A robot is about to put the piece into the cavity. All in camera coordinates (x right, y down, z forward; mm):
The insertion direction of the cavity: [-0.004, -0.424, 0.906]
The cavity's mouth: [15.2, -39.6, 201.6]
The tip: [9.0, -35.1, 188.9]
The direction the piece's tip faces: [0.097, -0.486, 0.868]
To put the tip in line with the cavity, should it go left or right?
right
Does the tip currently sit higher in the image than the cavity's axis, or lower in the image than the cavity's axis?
higher
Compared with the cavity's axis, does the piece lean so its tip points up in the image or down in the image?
up
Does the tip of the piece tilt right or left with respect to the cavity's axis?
right
